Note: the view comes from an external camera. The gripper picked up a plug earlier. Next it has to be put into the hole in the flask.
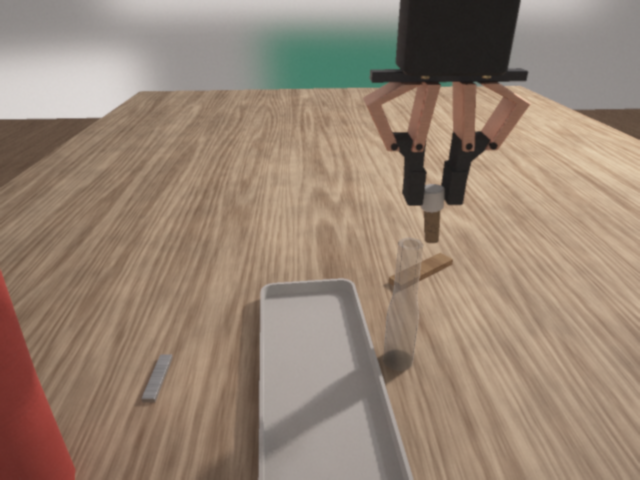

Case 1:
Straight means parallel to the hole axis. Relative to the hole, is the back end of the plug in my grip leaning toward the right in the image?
No

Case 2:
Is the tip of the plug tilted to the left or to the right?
The tip is tilted to the right.

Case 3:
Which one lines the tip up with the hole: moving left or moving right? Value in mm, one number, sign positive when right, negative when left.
-14.1

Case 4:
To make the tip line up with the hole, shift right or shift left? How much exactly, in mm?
Left, 14.1 mm
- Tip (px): (431, 240)
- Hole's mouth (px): (410, 243)
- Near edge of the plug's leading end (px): (431, 243)
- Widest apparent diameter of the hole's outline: 16 px
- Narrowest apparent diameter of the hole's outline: 8 px
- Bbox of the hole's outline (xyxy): [402, 239, 418, 247]
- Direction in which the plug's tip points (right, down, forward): [0.11, 0.87, 0.48]
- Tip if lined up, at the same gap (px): (411, 240)
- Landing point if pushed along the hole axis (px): (431, 243)
